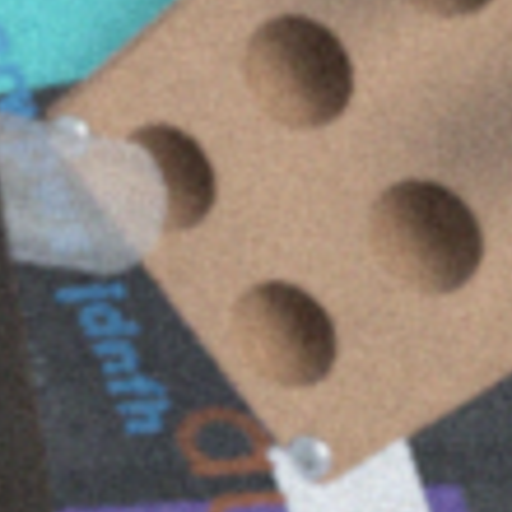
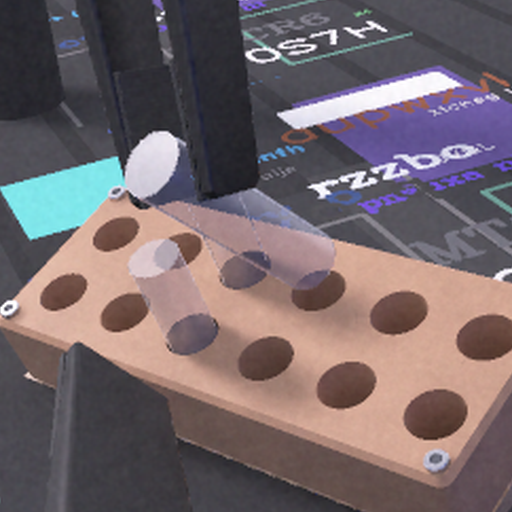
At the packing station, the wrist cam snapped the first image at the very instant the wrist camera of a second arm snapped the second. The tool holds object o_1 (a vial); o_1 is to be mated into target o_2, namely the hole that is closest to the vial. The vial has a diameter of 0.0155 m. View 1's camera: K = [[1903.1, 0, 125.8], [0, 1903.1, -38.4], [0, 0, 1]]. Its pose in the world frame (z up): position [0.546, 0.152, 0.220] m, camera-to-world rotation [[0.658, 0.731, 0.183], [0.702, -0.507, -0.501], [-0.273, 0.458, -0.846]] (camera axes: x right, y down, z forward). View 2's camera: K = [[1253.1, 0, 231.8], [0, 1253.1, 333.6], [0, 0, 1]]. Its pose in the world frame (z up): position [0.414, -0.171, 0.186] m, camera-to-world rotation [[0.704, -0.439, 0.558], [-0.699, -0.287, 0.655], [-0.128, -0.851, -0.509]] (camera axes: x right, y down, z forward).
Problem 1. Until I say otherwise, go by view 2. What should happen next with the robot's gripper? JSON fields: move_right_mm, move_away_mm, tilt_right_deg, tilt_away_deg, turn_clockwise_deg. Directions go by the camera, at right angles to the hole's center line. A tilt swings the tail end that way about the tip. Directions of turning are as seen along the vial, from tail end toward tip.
{"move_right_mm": -3.3, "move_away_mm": 2.2, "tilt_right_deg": 24, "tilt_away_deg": 12, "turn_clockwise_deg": 0}
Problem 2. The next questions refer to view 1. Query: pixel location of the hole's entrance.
(297, 72)
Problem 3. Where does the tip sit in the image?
(118, 207)
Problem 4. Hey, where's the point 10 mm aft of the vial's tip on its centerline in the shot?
(65, 197)
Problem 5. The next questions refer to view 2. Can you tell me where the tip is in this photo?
(311, 262)
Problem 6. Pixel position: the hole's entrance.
(346, 384)
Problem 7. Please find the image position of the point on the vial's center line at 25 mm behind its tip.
(248, 224)
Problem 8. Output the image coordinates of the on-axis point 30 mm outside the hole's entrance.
(316, 310)
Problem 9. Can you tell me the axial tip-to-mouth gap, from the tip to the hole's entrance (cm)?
4.79
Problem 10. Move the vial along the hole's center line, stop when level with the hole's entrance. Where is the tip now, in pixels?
(359, 385)
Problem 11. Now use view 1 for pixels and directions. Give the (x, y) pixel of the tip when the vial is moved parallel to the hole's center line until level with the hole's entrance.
(283, 93)
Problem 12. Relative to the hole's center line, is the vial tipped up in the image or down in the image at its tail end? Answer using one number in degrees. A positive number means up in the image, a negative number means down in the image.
24.0
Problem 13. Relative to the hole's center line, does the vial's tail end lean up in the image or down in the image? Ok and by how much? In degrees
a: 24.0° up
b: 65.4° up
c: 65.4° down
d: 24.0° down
a
